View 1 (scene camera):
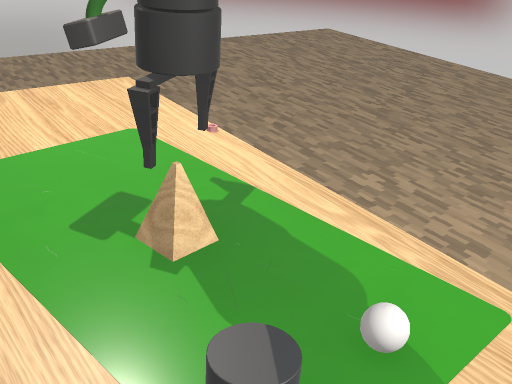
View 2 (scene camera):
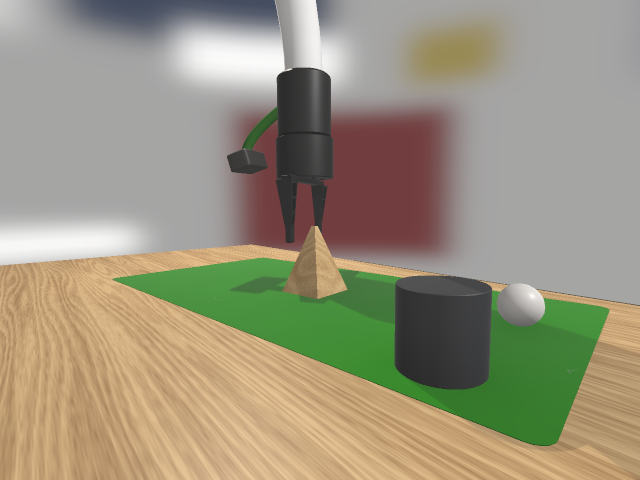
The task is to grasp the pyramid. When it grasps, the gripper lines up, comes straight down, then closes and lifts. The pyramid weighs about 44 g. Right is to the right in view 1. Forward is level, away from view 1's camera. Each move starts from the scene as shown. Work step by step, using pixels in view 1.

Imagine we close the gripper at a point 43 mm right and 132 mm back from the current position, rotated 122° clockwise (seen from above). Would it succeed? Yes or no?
Open fingertips: (180, 187) and (252, 241)
Their height above the table: 51 mm
Way in: a finger hits the pyramid at (174, 164).
Answer: No

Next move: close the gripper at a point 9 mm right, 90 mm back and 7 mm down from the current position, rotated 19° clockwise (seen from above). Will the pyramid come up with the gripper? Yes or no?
Open fingertips: (128, 213) and (217, 176)
Their height above the table: 44 mm
Way in: clear.
The fingers overlap it by 29 mm from their tips.
Width at the pads: 23 mm
Once gripped, the pads press on it about 20° from head-on.
Weight: about 44 g
Center of mass: (176, 218), 1 mm horizontally from the middle of where it's gripped
The pads can hold that.
Answer: Yes

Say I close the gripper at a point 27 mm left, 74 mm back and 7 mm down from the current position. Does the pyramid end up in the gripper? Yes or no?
Open fingertips: (104, 207) and (166, 162)
Their height above the table: 45 mm
Way in: clear.
Between the pads: nothing. They close 22 mm to the side of it.
Answer: No

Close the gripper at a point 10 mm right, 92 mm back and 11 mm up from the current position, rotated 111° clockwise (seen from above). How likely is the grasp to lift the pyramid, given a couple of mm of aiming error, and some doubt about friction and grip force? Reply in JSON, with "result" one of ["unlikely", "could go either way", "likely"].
Open fingertips: (139, 157) and (220, 196)
Their height above the table: 62 mm
Way in: clear.
The fingers overlap it by 11 mm from their tips.
Width at the pads: 11 mm
Once gripped, the pads press on it about 20° from head-on.
Weight: about 44 g
Center of mass: (176, 218), 1 mm horizontally from the middle of where it's gripped
The pads can hold that.
Answer: {"result": "likely"}

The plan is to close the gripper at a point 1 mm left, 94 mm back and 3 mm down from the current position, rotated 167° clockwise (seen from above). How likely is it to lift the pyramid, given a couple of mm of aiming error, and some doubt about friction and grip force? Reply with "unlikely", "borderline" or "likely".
Open fingertips: (145, 219) and (179, 167)
Their height above the table: 49 mm
Way in: clear.
The fingers overlap it by 15 mm from their tips.
They meet a corner or a slope.
That's too steep for friction to hold.
Answer: unlikely

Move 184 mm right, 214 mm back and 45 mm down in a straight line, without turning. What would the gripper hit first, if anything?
Path of the gripper's tip: (178, 146) to (407, 335)
Height above the table: 51 mm to 6 mm
After 33 mm, a finger hits the pyramid at (171, 186).
Answer: The pyramid

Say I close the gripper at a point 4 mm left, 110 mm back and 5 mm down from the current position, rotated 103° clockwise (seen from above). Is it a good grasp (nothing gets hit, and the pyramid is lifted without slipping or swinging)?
Open fingertips: (112, 184) and (206, 221)
Their height above the table: 46 mm
Way in: clear.
Between the pads: nothing. They close 10 mm to the side of it.
Answer: No.

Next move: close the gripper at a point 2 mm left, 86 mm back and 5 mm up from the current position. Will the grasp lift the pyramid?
Open fingertips: (131, 203) and (190, 157)
Their height above the table: 56 mm
Way in: clear.
The fingers overlap it by 1 mm from their tips.
They only catch its edge, so the first finger pushes it aside.
Answer: No.
